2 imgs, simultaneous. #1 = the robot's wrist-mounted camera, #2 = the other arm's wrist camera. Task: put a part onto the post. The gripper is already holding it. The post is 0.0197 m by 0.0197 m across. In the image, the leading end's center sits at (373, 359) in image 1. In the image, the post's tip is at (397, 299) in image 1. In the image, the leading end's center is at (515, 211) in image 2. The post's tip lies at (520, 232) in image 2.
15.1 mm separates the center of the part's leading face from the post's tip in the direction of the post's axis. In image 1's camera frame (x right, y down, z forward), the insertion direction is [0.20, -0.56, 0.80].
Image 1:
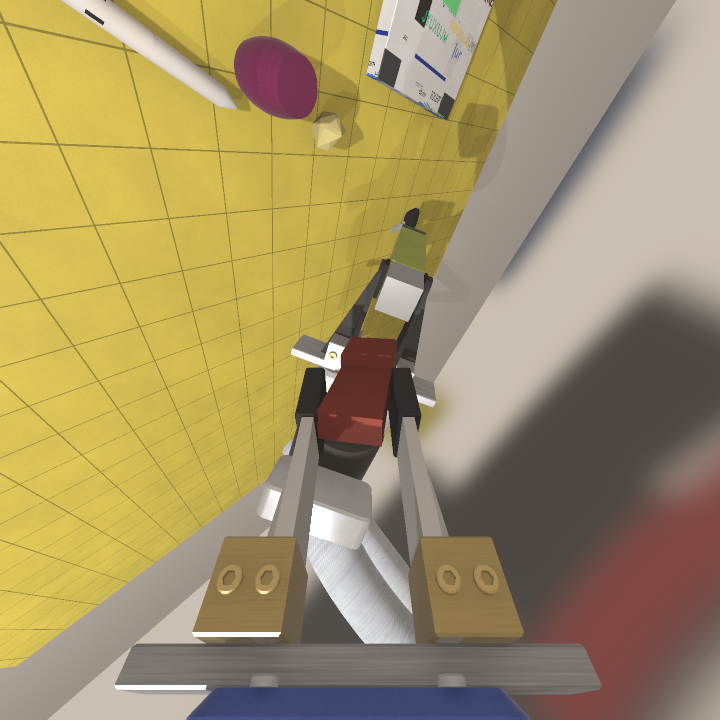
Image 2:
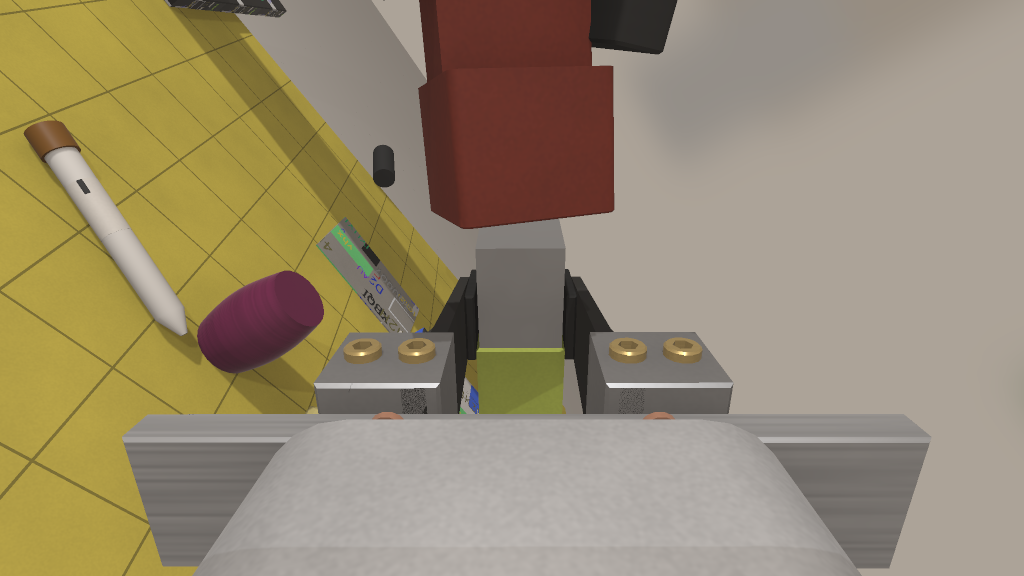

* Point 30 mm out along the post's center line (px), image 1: (392, 328)
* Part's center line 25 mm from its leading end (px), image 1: (365, 382)
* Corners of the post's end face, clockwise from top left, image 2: (480, 219), (559, 219), (565, 248), (475, 248)
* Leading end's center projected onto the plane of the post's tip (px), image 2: (516, 291)
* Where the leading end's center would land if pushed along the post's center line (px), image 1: (377, 344)
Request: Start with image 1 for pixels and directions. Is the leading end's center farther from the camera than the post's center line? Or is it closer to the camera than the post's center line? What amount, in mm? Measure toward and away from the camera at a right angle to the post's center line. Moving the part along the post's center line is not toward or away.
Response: 30.0 mm farther
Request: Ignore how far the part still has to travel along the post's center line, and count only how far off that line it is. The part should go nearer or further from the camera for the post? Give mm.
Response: Nearer, 30.0 mm.
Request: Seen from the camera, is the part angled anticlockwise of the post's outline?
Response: Yes
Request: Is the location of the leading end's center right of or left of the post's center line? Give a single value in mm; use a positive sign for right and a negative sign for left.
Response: -5.6
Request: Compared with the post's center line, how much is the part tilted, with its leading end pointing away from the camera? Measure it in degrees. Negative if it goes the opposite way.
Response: 10.4
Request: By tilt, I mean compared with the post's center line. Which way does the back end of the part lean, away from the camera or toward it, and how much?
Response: Toward the camera, 10.4 degrees.
